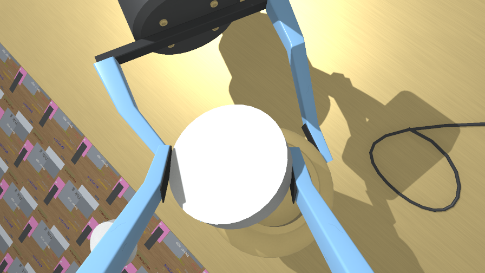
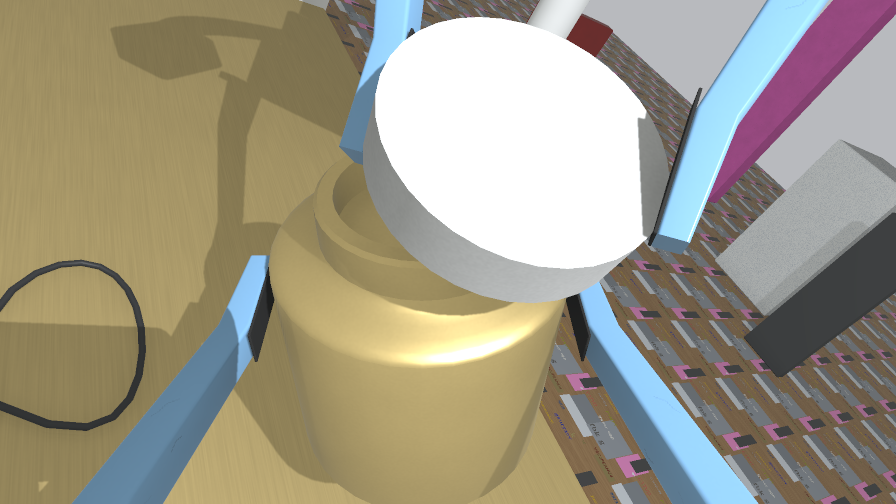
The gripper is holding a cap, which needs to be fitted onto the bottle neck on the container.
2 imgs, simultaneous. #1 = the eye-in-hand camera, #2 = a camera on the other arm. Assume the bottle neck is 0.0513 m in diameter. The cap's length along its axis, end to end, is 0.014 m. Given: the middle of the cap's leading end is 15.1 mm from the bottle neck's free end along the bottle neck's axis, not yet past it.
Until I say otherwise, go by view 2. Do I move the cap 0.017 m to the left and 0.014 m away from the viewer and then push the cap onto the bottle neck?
Not yet. Swing the cap's back end 15° to the left and 18° away from the viewer, pivoting on its leading end. Then make that move, and push it straight on.
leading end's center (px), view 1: (234, 169)
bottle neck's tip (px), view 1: (273, 186)
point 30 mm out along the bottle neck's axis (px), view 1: (283, 180)
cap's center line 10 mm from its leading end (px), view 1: (227, 162)
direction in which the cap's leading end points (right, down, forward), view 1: [0.30, 0.38, 0.87]
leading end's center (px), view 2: (503, 174)
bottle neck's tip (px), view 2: (422, 191)
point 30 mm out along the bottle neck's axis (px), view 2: (423, 69)
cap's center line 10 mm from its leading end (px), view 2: (522, 143)
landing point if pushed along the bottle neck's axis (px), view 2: (496, 231)
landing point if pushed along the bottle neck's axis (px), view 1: (234, 173)

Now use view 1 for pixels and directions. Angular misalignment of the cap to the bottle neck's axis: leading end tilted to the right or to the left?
right

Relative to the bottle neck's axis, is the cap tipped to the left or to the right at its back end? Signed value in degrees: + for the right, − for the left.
-20
